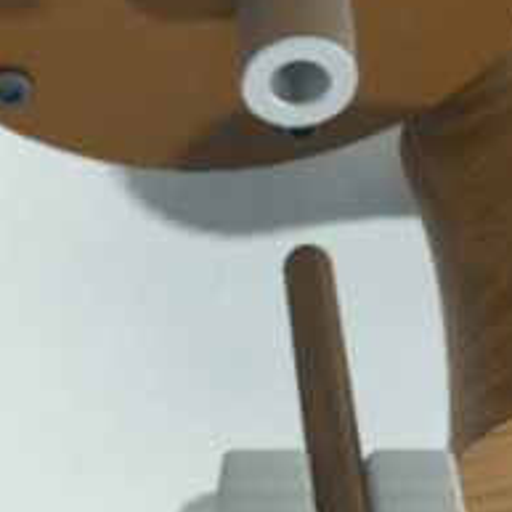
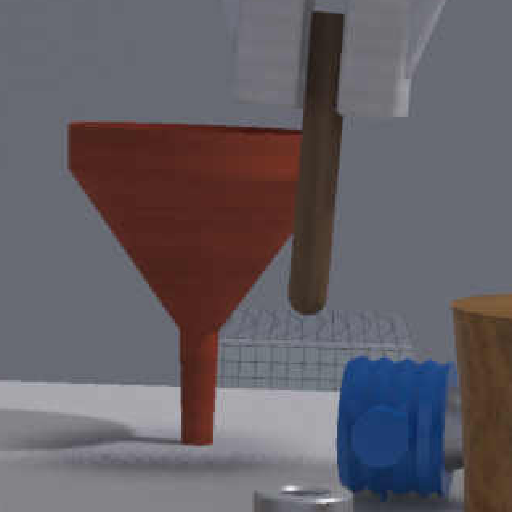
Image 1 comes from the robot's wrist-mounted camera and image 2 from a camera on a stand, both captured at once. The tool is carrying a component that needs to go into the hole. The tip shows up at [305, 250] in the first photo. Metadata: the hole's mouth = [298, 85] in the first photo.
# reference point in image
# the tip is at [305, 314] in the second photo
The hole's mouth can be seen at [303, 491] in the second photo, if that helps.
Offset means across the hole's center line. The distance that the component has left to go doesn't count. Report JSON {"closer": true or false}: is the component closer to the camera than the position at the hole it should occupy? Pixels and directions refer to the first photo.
{"closer": false}

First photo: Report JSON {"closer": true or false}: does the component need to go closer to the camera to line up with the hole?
{"closer": true}

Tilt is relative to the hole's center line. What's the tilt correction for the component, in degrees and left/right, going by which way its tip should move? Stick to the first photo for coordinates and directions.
3° right

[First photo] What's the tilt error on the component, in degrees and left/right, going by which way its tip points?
3° left
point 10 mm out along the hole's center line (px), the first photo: [302, 145]
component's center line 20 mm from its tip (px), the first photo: [326, 404]
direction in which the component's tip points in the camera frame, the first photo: [0.00, -0.79, 0.61]
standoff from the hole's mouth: 0.0239 m
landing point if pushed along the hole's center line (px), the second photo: [301, 493]
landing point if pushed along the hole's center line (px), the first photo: [296, 98]

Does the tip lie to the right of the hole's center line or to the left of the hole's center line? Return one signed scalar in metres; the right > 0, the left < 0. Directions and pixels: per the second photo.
-0.0003
